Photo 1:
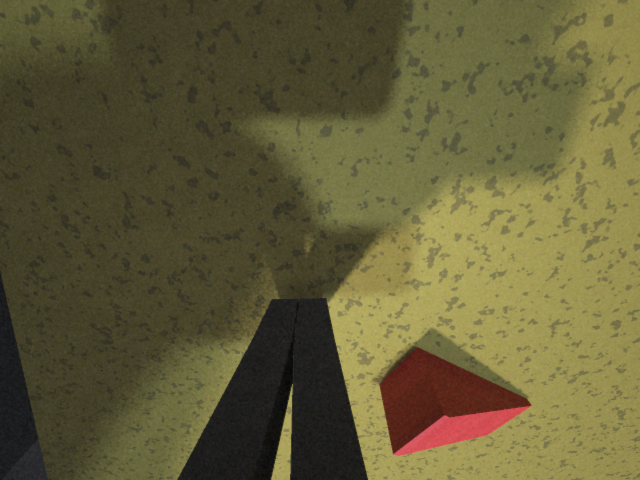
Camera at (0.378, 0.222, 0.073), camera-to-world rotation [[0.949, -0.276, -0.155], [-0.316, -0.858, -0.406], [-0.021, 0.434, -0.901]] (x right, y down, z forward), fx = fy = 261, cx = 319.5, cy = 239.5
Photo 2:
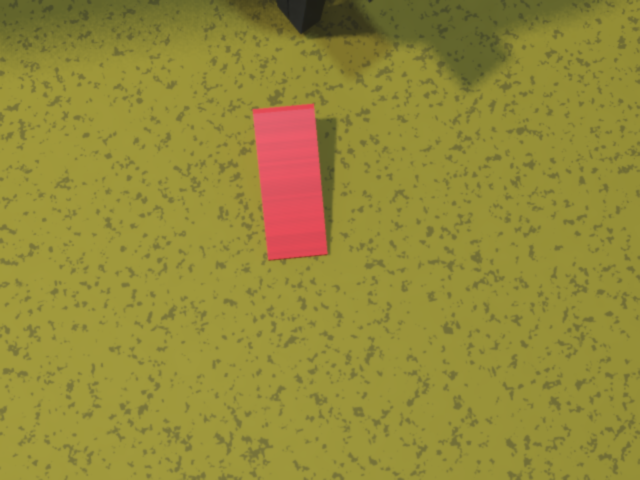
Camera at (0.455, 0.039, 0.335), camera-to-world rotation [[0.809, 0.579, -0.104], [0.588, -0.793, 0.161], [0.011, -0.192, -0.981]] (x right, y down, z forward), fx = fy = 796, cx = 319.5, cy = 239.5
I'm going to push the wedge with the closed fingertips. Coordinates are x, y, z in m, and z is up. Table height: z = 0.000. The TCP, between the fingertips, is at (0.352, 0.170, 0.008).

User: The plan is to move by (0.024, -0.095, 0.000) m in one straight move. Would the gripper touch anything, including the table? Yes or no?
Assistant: Yes
